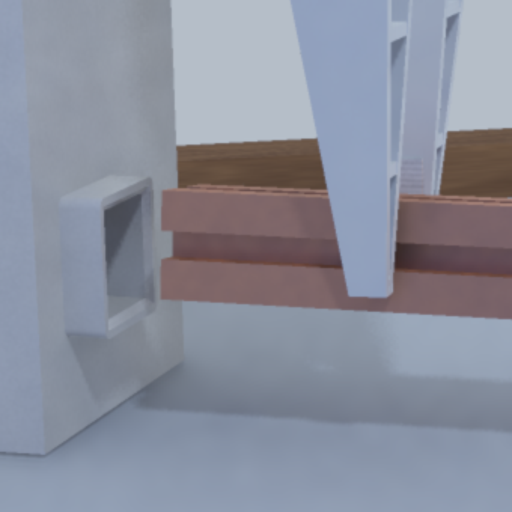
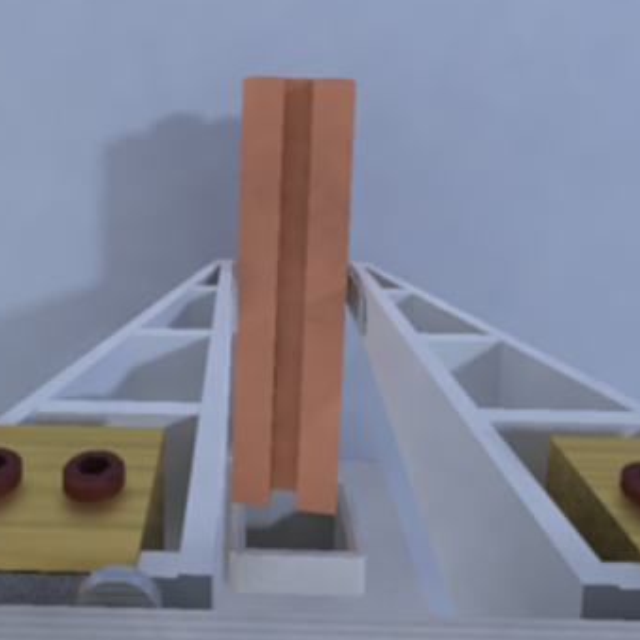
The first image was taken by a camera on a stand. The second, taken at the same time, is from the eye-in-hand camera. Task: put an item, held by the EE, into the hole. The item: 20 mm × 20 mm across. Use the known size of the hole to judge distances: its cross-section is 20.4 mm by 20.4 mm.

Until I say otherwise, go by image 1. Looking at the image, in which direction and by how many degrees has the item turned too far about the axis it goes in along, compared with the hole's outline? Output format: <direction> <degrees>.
clockwise 7

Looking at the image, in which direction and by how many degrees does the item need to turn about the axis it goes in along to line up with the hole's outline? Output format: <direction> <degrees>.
counterclockwise 7

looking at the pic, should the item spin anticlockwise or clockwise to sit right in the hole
anticlockwise

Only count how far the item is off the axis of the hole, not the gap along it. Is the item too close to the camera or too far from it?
Too far

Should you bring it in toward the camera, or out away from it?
In toward the camera

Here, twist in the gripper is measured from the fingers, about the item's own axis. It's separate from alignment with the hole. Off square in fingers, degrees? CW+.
+7°

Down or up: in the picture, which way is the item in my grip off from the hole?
up

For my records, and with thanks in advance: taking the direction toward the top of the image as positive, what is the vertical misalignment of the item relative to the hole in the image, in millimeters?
+3.3 mm
